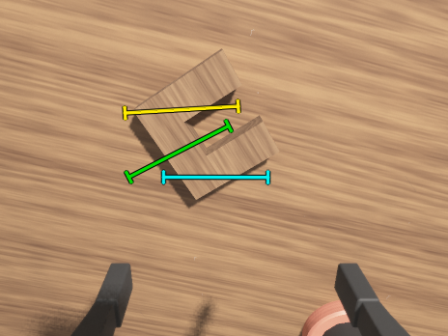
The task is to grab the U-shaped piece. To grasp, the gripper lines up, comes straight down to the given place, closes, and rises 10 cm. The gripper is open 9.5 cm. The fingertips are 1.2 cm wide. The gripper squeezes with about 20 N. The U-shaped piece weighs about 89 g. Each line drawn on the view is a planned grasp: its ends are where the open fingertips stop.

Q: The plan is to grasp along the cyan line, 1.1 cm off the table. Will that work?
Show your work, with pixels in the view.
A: Open fingertips: [163, 177] and [267, 177]
Way in: clear.
The fingers overlap it by 1.4 cm from their tips.
They meet a corner or a slope.
That's too steep for friction to hold.
Answer: No
